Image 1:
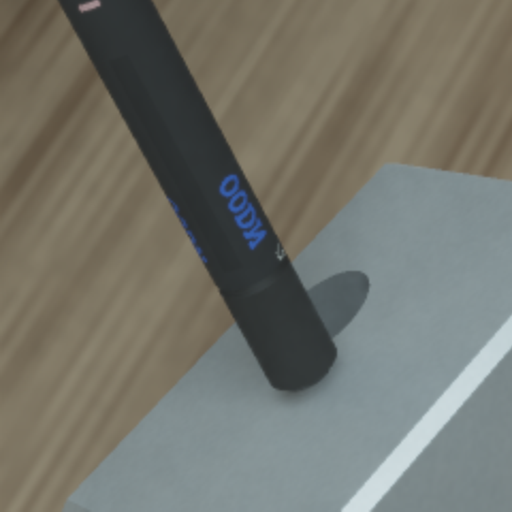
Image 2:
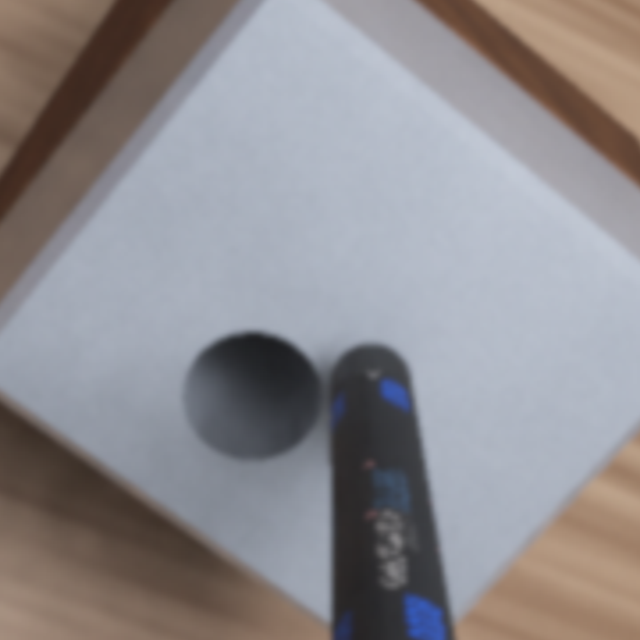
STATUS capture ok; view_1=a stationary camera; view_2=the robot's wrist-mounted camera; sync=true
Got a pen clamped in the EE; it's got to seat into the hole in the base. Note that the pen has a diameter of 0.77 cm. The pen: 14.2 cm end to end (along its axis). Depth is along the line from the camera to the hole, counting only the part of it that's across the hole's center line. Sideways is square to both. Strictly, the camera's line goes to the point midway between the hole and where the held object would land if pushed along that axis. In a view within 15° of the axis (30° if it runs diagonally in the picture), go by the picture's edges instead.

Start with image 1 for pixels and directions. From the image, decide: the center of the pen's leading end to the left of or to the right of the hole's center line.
left
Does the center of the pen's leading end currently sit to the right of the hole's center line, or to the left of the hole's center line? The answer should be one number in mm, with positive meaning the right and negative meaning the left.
-5
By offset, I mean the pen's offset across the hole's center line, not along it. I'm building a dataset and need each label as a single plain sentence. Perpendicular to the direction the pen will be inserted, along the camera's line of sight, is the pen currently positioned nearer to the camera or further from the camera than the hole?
It is positioned nearer to the camera.
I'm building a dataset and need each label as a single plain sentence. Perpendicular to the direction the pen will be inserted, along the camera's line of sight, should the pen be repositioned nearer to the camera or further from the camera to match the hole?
It should be repositioned further from the camera.
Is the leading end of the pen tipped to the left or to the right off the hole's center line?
left
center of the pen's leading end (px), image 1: (307, 372)
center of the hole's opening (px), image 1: (319, 314)
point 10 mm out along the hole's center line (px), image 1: (265, 249)
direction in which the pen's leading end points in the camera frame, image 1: [0.33, 0.83, 0.45]
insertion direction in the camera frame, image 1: [0.51, 0.75, 0.42]
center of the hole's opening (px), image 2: (252, 396)
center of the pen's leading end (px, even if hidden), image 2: (370, 381)
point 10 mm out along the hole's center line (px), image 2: (252, 440)
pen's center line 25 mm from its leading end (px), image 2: (375, 442)
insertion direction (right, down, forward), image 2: [-0.03, -0.48, 0.88]
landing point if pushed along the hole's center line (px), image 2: (370, 378)
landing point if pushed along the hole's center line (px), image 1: (310, 377)
